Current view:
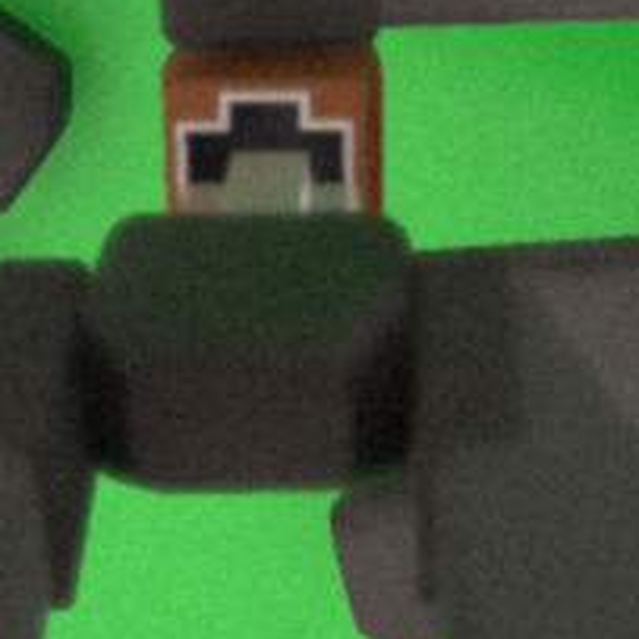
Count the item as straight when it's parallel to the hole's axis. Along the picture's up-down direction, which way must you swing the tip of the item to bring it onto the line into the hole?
Downward
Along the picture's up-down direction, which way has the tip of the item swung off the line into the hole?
Upward
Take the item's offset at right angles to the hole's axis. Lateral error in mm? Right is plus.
1 mm
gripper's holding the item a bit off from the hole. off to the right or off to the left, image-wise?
to the right
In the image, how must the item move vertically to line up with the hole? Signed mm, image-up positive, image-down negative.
+1 mm
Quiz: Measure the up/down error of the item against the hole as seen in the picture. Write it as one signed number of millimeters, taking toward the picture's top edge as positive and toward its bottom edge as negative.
-1 mm
